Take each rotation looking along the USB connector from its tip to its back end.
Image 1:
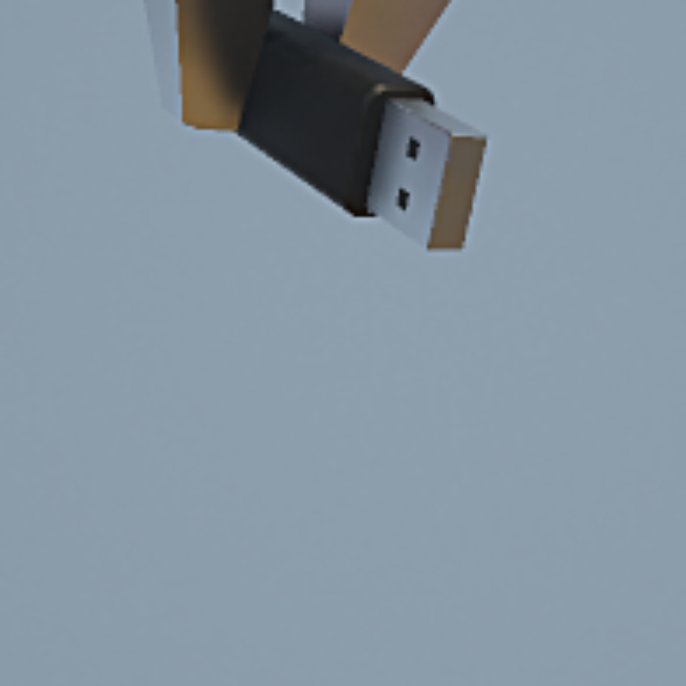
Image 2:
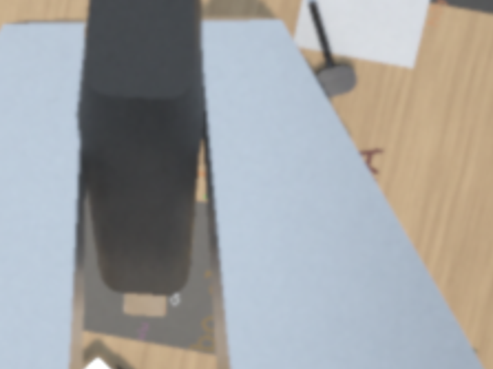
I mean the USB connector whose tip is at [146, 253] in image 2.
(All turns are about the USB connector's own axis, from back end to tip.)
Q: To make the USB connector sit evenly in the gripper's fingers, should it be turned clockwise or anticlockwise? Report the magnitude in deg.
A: 4° clockwise

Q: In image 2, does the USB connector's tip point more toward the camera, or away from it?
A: Away

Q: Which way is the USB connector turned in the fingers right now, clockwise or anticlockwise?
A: Anticlockwise
